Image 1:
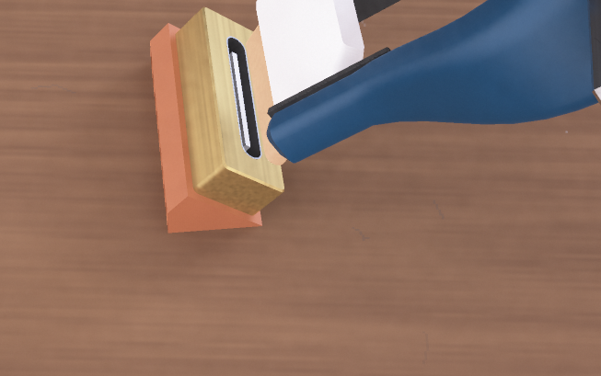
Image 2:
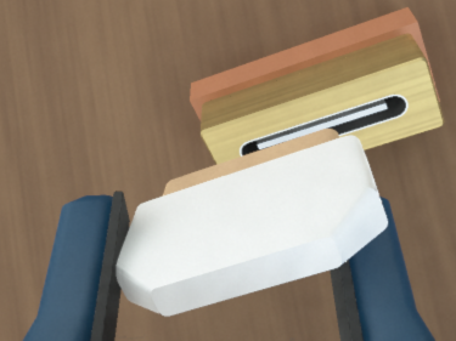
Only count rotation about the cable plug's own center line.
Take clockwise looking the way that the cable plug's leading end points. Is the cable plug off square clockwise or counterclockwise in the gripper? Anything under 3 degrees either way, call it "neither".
counterclockwise
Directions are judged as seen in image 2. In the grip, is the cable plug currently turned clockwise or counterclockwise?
counterclockwise
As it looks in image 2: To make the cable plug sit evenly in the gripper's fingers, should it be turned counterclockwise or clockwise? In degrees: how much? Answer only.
clockwise, 21 degrees
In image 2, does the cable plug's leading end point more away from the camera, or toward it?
away
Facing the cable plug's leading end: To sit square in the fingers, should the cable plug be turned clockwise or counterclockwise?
counterclockwise
